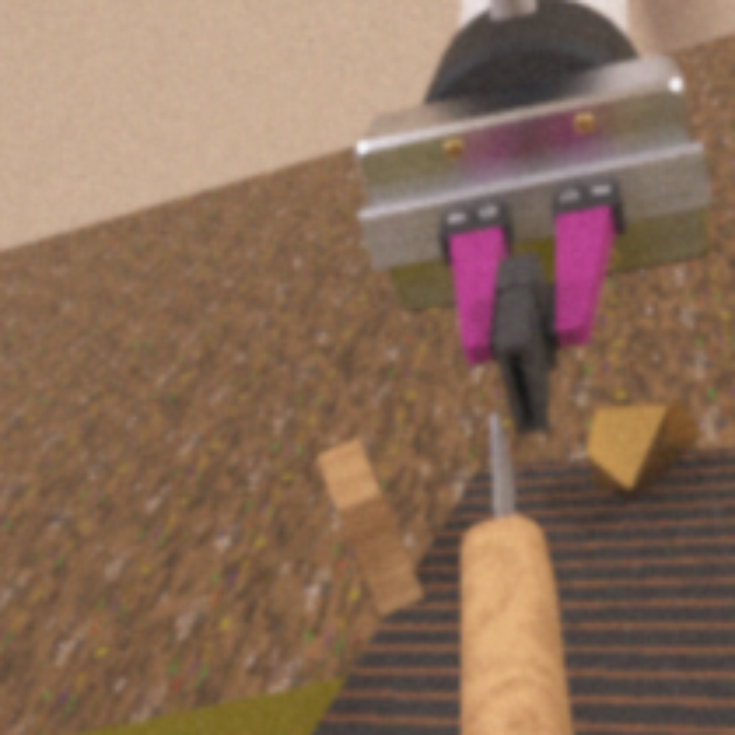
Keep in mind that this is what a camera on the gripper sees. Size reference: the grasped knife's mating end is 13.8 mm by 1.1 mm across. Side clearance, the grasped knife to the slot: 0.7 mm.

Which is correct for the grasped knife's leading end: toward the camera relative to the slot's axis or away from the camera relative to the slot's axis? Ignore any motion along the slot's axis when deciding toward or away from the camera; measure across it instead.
away
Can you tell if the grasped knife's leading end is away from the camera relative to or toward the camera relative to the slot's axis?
away
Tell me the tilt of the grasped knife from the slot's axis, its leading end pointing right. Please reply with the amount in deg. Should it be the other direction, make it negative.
-4
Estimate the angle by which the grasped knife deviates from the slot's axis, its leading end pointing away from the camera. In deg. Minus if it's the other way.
1
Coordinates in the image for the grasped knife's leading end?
(500, 425)
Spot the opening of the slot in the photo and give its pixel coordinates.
(522, 390)
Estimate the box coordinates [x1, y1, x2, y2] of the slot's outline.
[506, 352, 537, 426]
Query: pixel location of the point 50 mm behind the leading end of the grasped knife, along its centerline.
(510, 592)
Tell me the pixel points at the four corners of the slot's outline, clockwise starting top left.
(506, 354), (519, 352), (537, 424), (524, 426)
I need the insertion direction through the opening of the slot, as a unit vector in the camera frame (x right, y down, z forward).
[0.05, -0.41, 0.91]
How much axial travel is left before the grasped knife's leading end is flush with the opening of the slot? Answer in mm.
0 mm
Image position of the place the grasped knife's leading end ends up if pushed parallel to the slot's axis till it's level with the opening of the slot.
(500, 425)
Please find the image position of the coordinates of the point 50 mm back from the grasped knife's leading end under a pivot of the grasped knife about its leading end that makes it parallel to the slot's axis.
(484, 597)
